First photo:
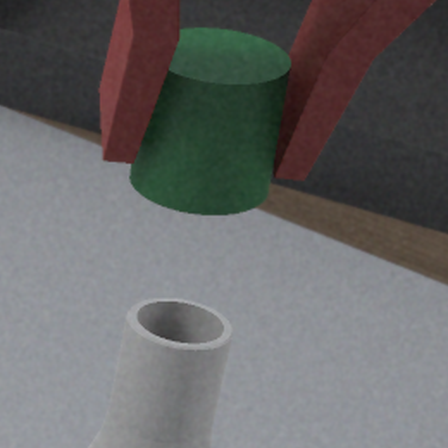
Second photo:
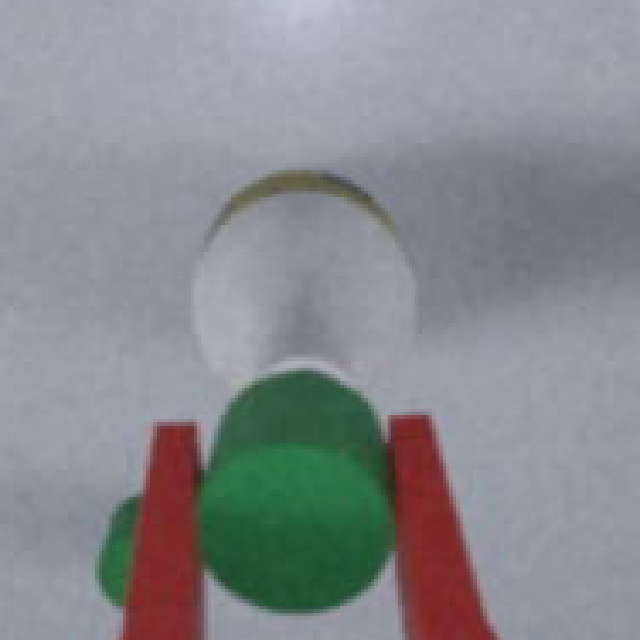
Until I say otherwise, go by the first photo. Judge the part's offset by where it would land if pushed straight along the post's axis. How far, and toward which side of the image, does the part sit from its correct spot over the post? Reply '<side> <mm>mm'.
left 1.5mm
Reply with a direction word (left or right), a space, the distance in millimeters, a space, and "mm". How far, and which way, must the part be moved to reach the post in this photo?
right 1.5 mm
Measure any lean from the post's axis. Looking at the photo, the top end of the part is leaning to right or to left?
left
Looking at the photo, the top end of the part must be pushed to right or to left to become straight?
right
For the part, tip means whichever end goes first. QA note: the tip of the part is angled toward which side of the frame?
Right
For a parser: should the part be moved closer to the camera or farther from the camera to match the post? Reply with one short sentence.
It should be moved closer to the camera.
